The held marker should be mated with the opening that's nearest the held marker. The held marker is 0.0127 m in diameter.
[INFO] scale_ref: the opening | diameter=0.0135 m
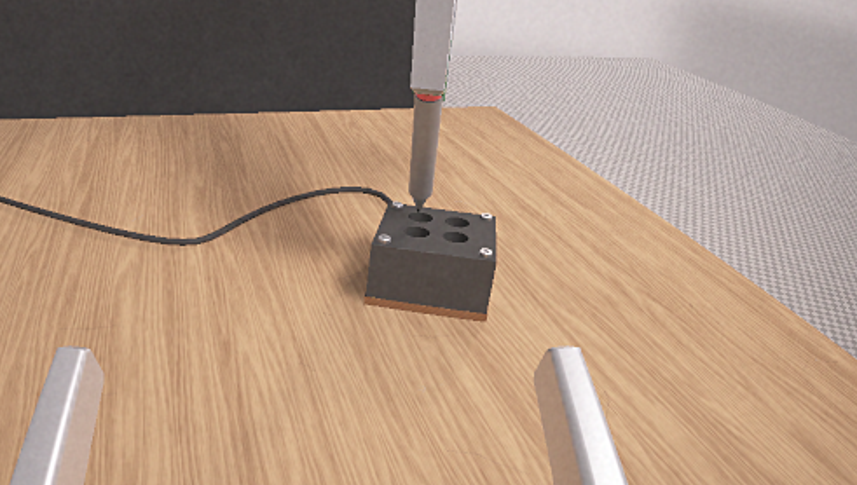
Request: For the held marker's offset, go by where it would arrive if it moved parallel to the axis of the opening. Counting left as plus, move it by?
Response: -1.6 mm

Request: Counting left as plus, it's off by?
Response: 1.6 mm

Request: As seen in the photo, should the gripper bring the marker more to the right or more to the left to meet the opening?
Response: It should bring it more to the right.

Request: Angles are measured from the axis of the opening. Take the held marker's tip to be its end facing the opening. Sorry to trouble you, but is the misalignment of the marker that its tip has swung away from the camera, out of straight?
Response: Yes

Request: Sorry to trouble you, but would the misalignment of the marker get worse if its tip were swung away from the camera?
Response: Yes
